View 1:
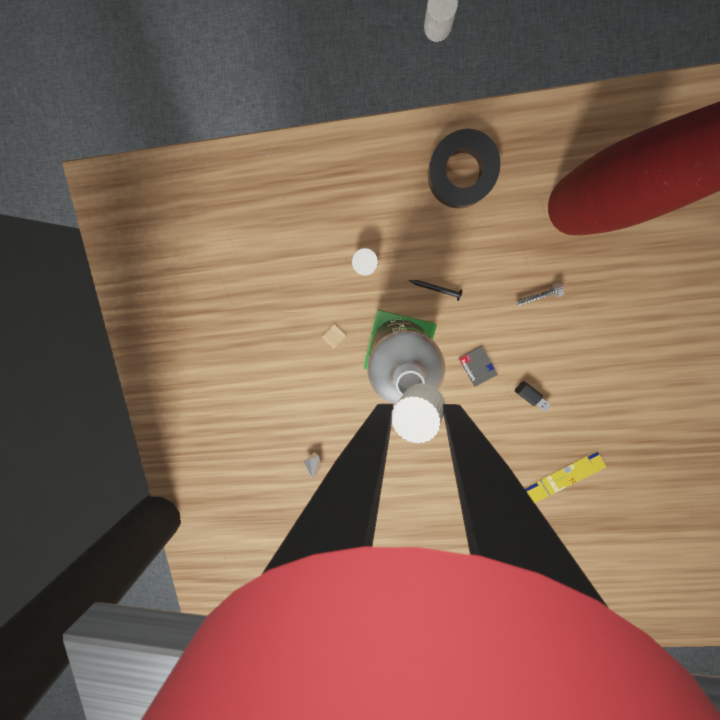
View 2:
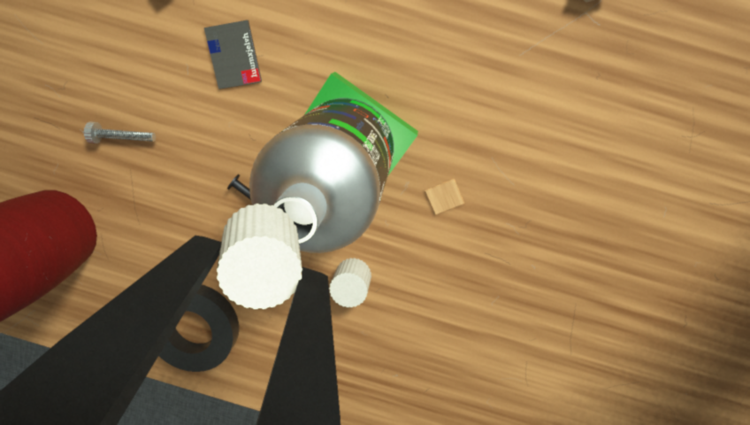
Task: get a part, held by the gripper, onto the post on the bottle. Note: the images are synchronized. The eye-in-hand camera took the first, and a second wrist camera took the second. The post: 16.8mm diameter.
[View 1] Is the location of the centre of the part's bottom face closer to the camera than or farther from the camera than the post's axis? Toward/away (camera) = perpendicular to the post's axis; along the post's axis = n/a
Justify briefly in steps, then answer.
View 1: leading end at (423, 404), post at (410, 384)
View 2: leading end at (260, 237), post at (292, 220)
Let g be the gap along the axis, d the offset away from view 1's camera, and s the offset to the right in view 1
s ≈ 3.3 mm
In view 1 it looks 10.7 mm out along the axis: 0.3 g + 0.95 d - 0.03 s = 10.7
In view 2 it looks 9.2 mm out along the axis: 0.4 g - 0.77 d + 0.5 s = 9.2
Solving: g = 25.3 mm, d = 3.4 mm
Answer: farther

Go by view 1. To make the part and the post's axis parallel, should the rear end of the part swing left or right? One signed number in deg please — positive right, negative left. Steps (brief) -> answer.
Leading end at (423, 404)
20 mm back along its center line: (415, 419)
If it were straight, that would be at (429, 420)
The difference has a component of 12.8 px left
At about 2.33 px/mm, that's 12.8 / 2.33 = 5.5 mm
Its rear end leans asin(5.5 / 20) = 16° that way, so its leading end points right
Answer: 16

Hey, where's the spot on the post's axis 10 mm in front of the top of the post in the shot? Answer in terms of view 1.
(411, 390)

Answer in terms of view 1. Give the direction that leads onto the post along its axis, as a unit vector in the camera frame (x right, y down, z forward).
[0.06, -0.22, 0.97]

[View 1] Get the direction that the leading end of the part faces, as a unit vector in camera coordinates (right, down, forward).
[0.34, -0.22, 0.91]

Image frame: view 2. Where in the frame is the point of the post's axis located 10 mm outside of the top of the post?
(285, 231)

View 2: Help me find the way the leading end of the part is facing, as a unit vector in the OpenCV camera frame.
[-0.17, -0.40, 0.90]

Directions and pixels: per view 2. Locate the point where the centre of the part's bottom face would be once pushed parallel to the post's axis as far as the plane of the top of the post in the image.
(282, 210)

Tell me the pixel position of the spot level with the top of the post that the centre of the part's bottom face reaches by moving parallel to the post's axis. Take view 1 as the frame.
(417, 388)

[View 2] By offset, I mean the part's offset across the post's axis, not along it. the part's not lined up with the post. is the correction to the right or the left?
to the right

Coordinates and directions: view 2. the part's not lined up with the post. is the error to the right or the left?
to the left
